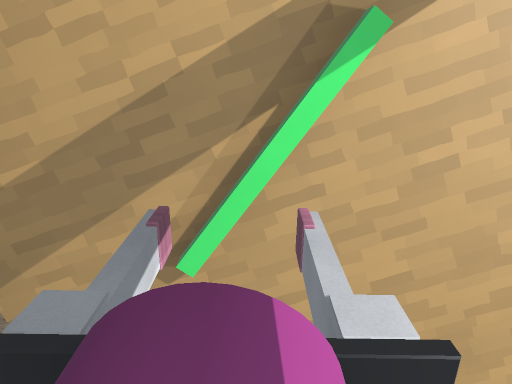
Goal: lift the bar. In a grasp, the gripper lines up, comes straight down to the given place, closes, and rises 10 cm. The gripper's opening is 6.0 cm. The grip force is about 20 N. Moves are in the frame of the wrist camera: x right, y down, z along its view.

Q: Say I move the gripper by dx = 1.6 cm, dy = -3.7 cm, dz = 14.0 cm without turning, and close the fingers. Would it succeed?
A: Yes.

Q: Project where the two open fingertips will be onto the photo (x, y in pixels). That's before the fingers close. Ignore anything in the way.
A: (227, 168) and (296, 169)

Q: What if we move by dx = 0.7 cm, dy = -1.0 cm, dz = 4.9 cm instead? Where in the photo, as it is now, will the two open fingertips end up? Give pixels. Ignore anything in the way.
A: (201, 202) and (298, 204)

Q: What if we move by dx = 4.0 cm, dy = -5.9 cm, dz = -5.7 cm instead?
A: (253, 58) and (442, 61)
